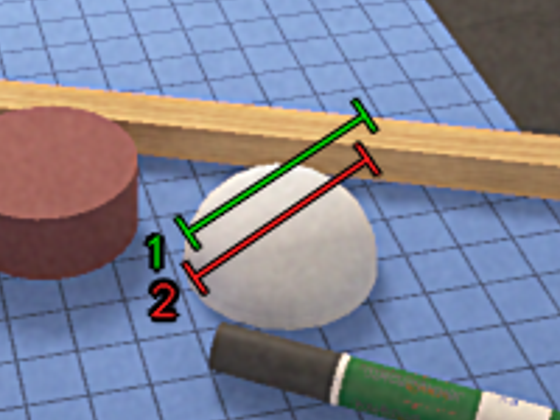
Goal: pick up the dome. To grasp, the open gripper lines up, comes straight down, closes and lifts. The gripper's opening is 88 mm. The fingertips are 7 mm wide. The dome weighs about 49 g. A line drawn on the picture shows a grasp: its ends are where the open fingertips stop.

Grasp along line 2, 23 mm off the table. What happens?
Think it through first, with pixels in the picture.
Open fingertips: [194, 277] and [367, 159]
Way in: clear.
The fingers overlap it by 11 mm from their tips.
They meet a corner or a slope.
That's too steep for friction to hold.
Answer: It slips out of the fingers as they lift.
